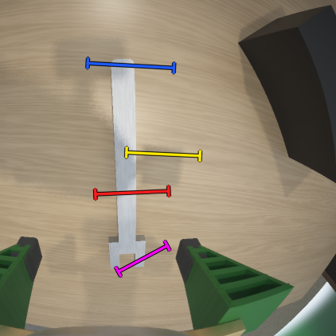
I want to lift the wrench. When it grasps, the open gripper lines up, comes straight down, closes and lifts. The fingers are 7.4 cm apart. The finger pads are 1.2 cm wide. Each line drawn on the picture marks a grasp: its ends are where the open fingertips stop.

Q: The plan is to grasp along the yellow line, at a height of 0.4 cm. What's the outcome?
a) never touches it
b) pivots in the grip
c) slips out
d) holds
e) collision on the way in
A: e
